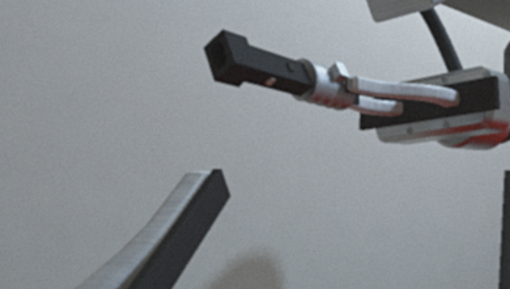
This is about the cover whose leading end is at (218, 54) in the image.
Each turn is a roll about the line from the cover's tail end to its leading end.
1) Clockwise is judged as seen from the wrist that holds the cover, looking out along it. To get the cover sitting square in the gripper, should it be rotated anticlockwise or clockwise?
anticlockwise
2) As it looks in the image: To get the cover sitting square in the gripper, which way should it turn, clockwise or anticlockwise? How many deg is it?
clockwise, 30.9°
